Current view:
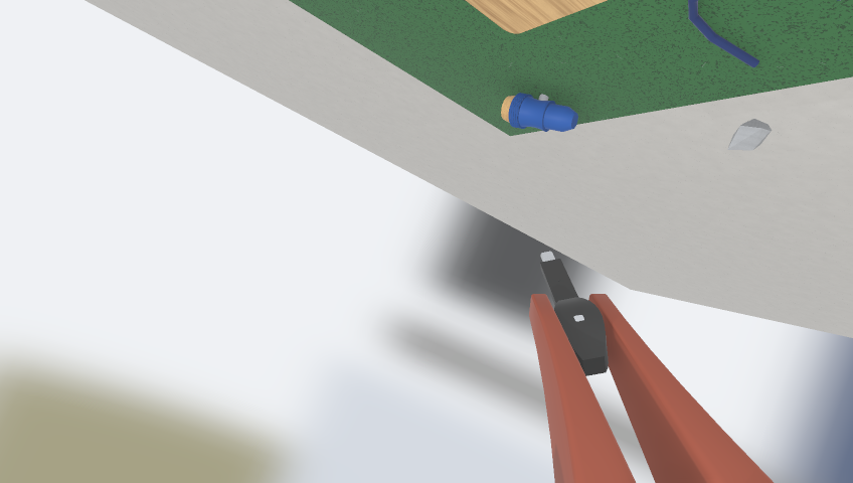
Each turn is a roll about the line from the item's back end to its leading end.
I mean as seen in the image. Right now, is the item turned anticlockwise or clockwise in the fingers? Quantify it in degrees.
13° anticlockwise
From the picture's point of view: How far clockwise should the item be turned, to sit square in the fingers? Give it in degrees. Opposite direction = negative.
13
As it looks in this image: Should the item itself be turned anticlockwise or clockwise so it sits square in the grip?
Clockwise
